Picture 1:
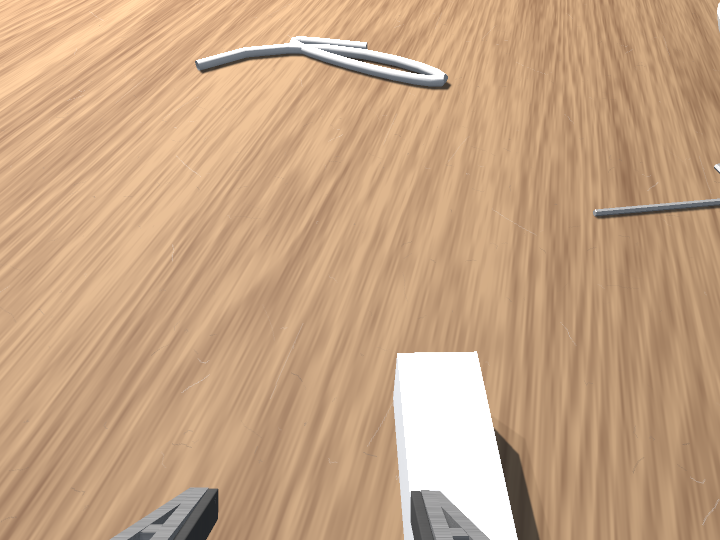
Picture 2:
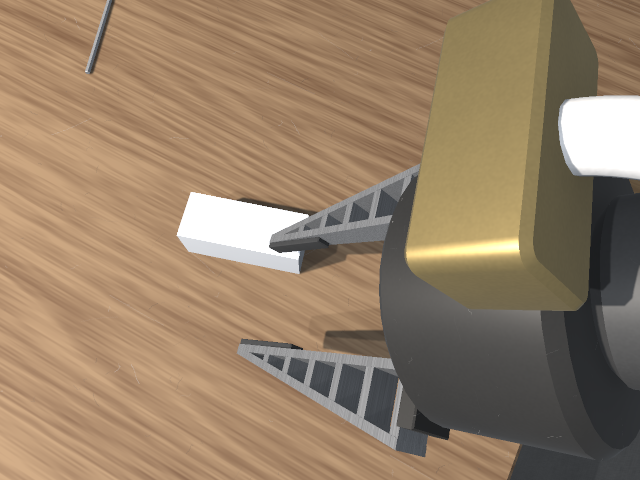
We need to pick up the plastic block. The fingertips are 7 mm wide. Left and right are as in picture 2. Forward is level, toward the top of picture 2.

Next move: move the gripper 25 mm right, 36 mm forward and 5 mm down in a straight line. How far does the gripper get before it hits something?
All the way
